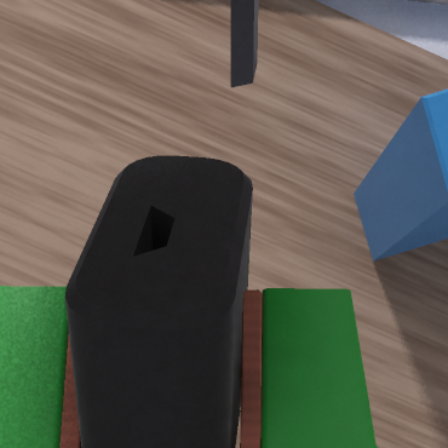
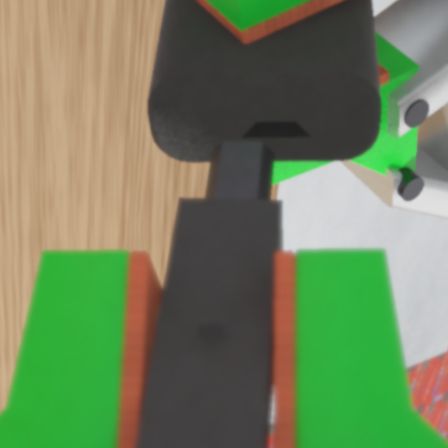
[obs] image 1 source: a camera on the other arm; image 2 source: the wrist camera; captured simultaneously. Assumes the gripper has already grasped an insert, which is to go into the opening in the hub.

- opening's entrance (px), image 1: (156, 230)
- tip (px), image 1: (245, 74)
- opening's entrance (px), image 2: (276, 129)
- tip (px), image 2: (243, 146)
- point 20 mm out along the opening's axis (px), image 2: (272, 238)
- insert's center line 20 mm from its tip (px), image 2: (226, 277)
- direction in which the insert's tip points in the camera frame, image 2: [0.06, -0.82, 0.57]
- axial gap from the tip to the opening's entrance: 1.2 cm
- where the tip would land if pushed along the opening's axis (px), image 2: (247, 83)
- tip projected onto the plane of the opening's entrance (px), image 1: (239, 217)

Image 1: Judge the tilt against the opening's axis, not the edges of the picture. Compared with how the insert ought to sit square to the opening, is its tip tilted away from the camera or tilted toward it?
Toward it

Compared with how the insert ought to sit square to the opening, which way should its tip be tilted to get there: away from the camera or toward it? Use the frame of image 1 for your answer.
Away from the camera

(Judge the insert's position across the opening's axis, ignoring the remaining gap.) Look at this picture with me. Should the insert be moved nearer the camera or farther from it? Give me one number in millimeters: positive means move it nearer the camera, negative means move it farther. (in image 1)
+3 mm

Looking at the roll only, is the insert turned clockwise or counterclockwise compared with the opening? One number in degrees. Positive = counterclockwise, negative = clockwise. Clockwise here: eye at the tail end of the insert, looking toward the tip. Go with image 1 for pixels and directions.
0

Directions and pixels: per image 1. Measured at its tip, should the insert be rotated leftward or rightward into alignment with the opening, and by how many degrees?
Leftward, 2°

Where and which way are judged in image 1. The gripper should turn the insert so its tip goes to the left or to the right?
So the tip goes to the left.

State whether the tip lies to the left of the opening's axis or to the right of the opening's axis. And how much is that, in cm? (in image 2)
left, 0.4 cm

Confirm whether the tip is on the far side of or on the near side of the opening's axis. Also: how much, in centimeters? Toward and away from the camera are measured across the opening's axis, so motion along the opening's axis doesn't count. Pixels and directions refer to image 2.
near side, 0.6 cm

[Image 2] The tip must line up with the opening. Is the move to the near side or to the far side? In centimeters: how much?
far side, 0.6 cm
